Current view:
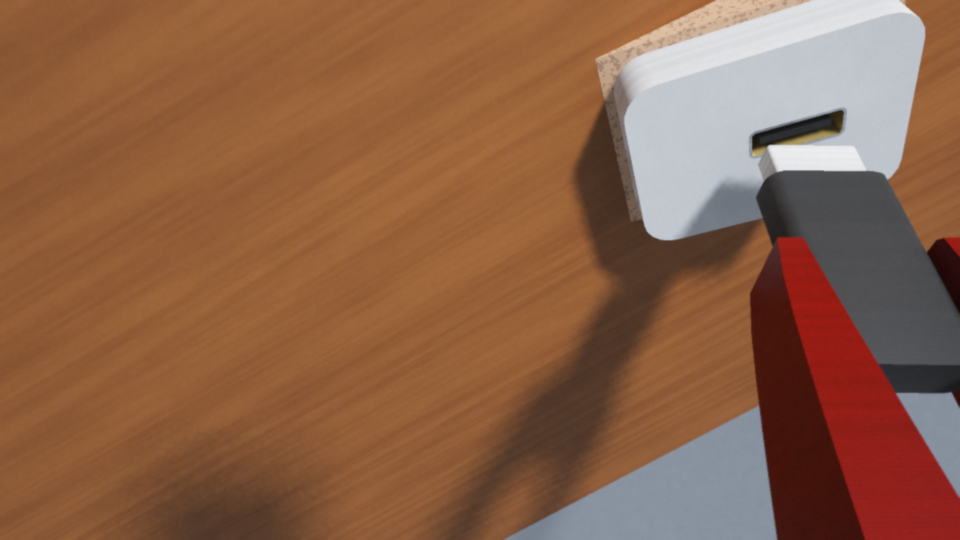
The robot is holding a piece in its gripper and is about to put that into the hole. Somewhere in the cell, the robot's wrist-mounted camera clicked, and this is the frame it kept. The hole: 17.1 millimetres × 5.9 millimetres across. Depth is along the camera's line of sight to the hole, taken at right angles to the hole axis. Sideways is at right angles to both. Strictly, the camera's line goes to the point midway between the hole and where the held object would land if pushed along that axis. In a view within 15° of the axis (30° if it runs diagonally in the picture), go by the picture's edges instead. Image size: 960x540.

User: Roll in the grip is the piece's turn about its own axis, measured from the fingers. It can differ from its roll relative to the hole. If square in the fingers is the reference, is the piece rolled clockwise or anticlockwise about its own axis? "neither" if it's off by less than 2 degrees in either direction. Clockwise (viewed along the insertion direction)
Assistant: neither

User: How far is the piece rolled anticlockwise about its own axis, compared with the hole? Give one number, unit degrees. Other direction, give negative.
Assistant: -18.8

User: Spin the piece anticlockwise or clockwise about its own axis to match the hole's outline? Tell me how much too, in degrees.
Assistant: Anticlockwise, 18.8 degrees

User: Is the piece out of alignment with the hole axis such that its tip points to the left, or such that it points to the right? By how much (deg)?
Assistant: Right, 6.3 degrees

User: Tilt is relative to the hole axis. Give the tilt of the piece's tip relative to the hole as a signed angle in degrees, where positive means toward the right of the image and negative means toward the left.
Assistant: +6.3°

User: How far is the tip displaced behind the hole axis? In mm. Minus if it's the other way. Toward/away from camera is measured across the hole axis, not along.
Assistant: 1.4

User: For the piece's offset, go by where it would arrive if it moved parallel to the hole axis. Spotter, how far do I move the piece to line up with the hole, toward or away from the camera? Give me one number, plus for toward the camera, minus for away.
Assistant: +1.4 mm

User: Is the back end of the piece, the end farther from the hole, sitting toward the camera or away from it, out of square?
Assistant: Away from it

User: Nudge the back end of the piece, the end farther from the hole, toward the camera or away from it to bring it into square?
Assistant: Toward the camera
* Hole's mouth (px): (796, 133)
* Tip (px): (805, 155)
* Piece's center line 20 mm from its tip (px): (839, 234)
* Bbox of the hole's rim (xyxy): [751, 108, 844, 157]
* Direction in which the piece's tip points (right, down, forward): [0.02, -0.80, 0.60]
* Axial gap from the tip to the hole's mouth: 5.1 mm
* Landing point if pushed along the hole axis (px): (795, 140)
